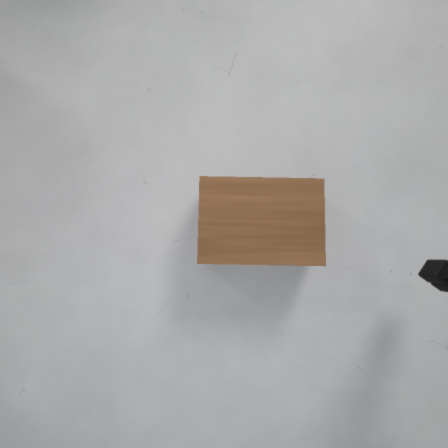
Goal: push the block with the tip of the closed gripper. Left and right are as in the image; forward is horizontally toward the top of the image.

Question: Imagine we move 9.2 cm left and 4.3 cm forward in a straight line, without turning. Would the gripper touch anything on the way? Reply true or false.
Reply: true
